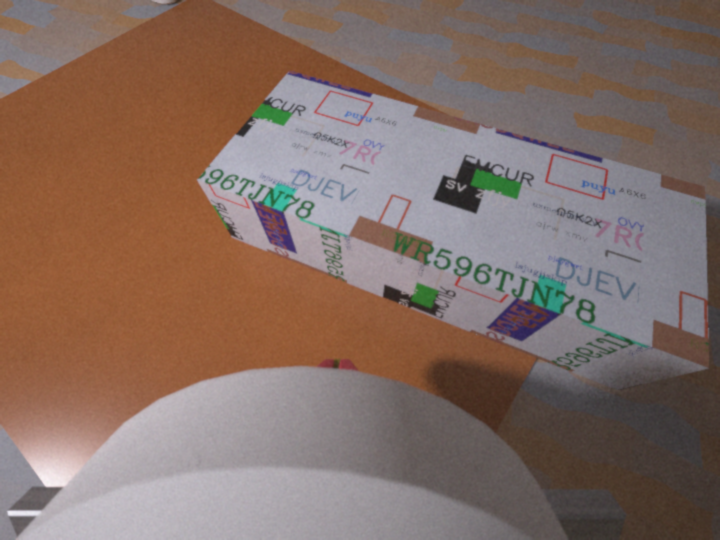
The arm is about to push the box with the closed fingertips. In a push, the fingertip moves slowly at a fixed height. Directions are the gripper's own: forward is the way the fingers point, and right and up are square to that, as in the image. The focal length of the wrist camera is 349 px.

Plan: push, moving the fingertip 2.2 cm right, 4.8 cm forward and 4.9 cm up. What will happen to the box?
It slides, and turns clockwise by about 10° (seen from above).

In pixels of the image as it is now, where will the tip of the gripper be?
(393, 209)

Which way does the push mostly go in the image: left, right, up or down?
up

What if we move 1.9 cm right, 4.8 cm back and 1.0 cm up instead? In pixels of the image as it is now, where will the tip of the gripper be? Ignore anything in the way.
(414, 456)

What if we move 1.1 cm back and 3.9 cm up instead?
(332, 268)

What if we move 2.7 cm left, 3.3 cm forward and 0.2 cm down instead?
(280, 330)
